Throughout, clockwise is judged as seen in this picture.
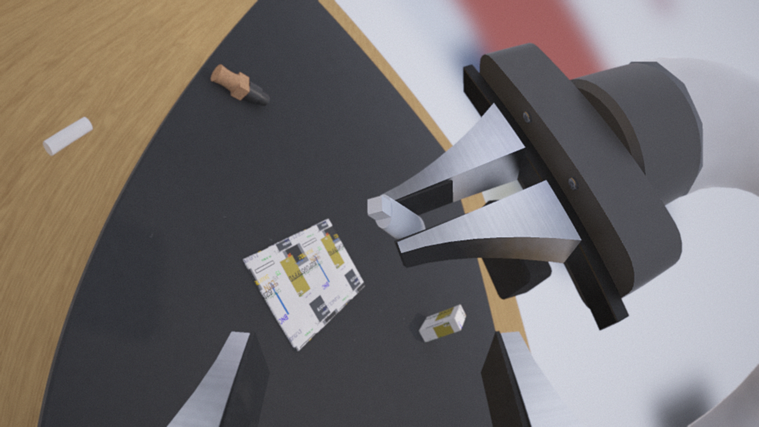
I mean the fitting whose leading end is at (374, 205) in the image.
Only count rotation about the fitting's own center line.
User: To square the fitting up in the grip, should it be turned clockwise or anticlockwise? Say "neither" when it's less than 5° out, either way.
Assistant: Anticlockwise
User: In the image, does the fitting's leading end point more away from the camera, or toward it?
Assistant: Toward
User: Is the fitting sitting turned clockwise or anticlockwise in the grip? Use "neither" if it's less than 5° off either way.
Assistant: Clockwise
